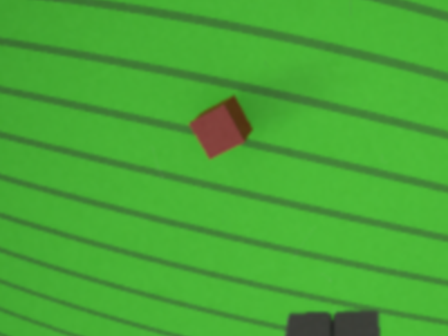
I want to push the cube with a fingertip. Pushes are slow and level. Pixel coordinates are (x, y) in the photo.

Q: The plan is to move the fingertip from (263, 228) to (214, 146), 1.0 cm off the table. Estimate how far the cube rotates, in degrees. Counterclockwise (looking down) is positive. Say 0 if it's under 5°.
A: -22
